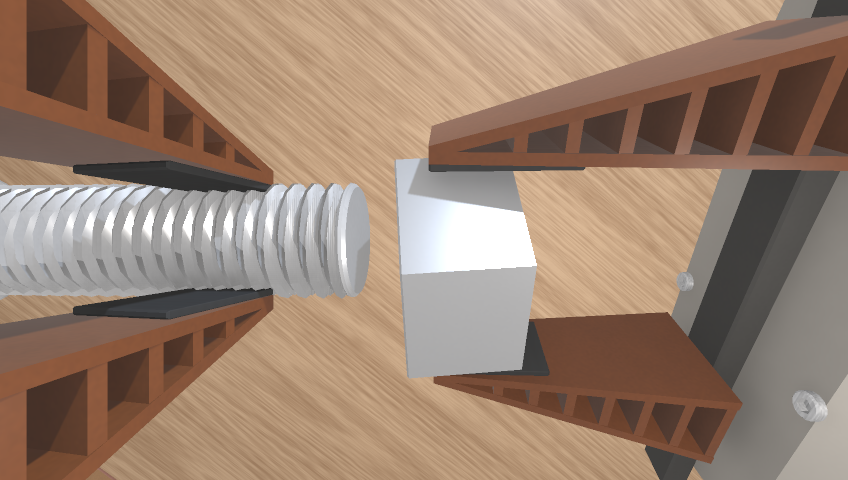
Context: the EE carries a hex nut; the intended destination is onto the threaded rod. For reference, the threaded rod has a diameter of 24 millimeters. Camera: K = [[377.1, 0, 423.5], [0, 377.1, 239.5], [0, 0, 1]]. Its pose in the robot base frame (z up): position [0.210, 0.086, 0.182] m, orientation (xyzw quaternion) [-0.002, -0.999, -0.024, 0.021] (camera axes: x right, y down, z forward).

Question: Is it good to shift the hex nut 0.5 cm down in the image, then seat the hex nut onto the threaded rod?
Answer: Not yet. That move goes the wrong way. Tilt the hex nut's rear end 4° down in the image and 6° towards the camera, pivoting on its leading end. Move the hex nut 0.5 cm up in the image. Then guide it straight on.
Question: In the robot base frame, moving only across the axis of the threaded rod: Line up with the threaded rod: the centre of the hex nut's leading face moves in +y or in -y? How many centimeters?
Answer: 0.5 cm -y
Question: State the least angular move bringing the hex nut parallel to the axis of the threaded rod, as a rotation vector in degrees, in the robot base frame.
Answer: [0, 6, -3]
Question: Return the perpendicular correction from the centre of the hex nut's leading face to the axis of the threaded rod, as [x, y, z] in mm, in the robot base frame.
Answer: [0.0, -5.1, 0.1]
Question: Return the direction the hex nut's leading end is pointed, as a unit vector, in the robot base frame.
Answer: [1.00, 0.05, 0.01]
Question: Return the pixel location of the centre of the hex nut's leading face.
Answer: (401, 265)
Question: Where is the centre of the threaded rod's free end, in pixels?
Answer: (359, 240)
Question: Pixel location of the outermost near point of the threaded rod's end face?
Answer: (345, 238)
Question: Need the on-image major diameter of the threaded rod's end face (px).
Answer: 107
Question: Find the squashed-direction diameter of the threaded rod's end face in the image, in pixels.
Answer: 24
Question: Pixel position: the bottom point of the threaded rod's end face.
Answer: (359, 293)
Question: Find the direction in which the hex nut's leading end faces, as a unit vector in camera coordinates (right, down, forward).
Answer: [-1.00, 0.06, -0.05]
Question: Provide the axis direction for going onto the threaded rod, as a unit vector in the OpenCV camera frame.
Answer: [-1.00, 0.00, 0.06]
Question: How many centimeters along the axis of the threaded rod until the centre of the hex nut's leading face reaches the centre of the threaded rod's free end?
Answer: 0.9 cm
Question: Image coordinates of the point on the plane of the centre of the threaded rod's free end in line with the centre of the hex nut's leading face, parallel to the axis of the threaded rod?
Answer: (359, 264)
